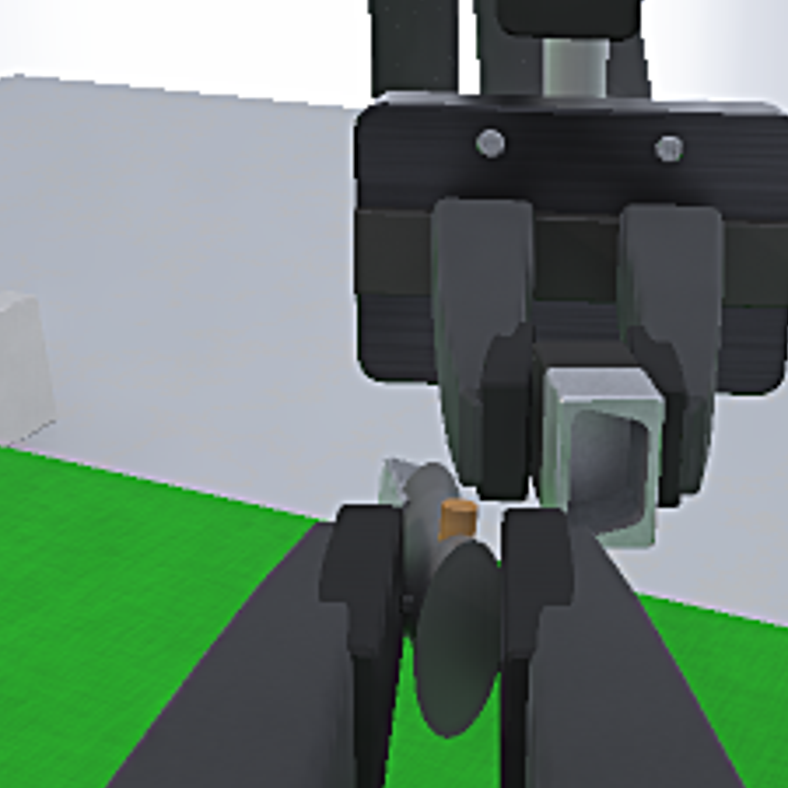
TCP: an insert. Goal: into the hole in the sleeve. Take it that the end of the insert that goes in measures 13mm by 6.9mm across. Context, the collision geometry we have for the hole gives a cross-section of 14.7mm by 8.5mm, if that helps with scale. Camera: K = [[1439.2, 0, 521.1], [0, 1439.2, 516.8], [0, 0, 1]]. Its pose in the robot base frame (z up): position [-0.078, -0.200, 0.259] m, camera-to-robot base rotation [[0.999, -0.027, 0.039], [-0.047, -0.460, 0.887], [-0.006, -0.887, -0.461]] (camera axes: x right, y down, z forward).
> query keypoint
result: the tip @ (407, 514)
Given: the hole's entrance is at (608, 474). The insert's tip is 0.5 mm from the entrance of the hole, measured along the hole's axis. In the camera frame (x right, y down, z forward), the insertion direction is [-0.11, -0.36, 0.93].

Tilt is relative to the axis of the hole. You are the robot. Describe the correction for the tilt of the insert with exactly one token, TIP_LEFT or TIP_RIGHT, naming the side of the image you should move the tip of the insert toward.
TIP_RIGHT

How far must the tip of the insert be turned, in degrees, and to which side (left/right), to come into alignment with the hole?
6 degrees, right

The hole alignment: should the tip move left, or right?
right

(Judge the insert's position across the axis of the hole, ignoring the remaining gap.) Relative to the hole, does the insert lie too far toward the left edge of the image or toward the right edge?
It lies too far toward the left edge.

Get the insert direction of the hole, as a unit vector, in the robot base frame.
[-0.07, 0.99, -0.11]

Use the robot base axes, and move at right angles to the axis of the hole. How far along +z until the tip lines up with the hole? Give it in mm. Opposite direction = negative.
3

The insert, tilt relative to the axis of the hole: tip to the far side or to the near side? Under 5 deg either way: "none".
none

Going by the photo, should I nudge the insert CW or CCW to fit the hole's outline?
Nudge it 6° CCW.

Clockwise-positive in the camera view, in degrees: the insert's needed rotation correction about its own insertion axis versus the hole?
-6°

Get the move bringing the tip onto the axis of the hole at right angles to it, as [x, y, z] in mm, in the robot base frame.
[21.6, 1.8, 3.0]

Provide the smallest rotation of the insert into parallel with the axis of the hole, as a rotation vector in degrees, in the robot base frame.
[-1, -1, -6]

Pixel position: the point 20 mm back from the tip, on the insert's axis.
(439, 591)

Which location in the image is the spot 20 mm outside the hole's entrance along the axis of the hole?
(643, 545)

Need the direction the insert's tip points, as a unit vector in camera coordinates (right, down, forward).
[-0.22, -0.37, 0.90]

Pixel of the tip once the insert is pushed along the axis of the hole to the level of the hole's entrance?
(407, 512)

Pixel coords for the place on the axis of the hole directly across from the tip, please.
(609, 476)

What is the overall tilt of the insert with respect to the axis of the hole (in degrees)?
6
